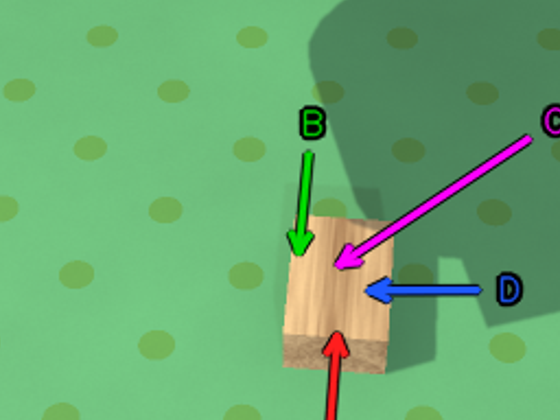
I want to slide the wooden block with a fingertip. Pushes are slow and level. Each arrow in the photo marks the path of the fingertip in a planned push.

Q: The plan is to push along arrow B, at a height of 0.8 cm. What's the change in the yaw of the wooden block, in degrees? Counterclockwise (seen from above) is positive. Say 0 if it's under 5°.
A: 24
